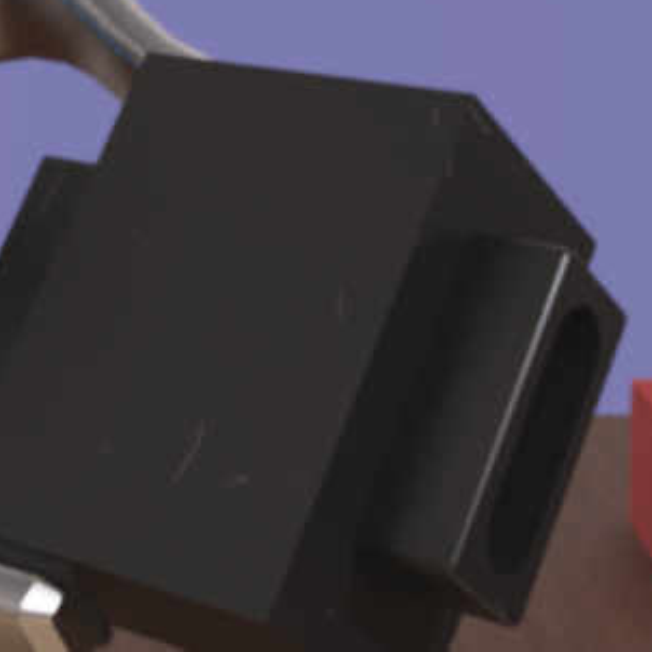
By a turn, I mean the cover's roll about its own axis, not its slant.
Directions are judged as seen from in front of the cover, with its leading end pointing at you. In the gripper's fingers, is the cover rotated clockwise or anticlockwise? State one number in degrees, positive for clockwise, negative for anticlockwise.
-17
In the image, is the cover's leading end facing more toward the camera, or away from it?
Toward
